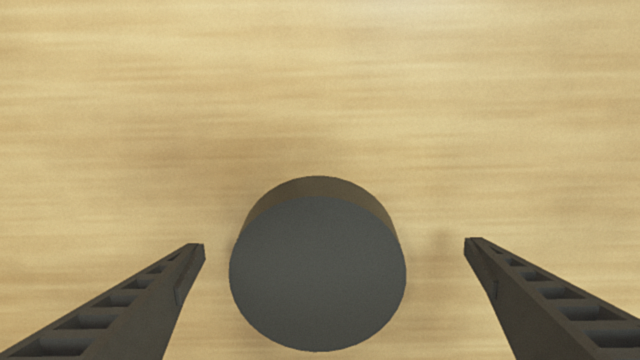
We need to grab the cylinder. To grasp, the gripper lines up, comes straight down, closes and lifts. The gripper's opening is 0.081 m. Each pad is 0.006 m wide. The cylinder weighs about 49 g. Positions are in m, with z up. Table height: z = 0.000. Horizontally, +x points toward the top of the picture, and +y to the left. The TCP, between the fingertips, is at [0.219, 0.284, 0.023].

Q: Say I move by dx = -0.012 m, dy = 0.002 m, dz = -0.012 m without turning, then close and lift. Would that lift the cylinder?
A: Yes
